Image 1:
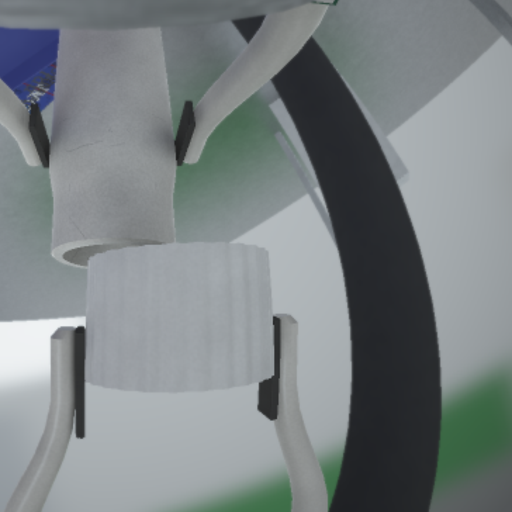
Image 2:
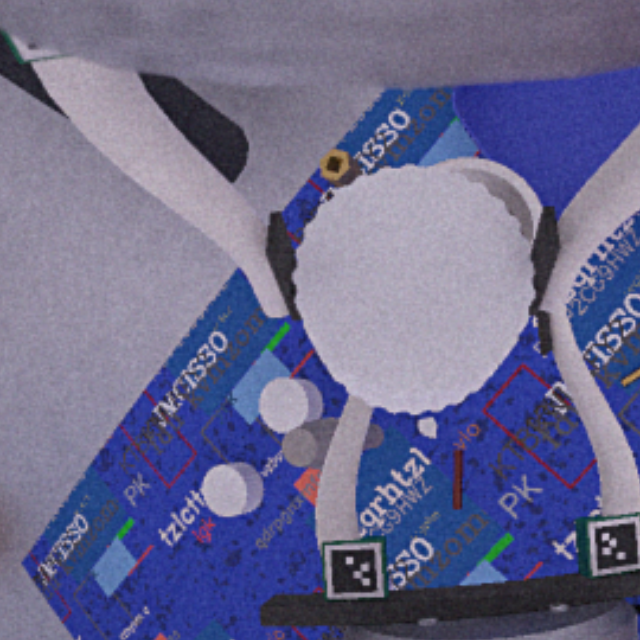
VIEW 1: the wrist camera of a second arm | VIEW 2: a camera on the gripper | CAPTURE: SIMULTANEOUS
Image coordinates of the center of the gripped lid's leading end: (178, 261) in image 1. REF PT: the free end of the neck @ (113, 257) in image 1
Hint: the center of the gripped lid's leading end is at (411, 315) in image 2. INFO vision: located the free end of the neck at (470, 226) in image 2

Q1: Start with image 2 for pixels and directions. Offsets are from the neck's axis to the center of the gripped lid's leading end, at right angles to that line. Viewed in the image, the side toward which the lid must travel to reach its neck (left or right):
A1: Right
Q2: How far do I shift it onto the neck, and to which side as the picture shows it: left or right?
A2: 10.6 mm to the right
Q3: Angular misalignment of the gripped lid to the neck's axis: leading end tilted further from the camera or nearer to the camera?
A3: nearer
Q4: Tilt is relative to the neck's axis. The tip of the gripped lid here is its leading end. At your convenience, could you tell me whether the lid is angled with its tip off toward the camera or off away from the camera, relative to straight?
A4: Toward
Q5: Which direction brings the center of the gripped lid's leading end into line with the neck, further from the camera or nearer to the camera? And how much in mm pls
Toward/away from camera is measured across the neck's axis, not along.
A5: further, 25.7 mm
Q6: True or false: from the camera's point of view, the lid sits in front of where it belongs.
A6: True
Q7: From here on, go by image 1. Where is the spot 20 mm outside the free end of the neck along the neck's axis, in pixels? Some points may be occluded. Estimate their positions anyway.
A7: (114, 321)
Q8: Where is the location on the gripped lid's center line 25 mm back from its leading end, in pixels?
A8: (179, 359)
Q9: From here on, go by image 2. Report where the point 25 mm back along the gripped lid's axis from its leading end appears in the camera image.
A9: (414, 281)
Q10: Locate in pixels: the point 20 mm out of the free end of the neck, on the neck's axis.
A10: (478, 197)
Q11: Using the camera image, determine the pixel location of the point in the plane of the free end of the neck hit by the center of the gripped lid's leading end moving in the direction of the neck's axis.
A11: (411, 321)
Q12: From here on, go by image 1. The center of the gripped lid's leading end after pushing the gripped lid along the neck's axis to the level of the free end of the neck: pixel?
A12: (176, 235)
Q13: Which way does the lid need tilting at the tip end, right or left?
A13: Left
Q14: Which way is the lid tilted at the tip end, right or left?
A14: Right
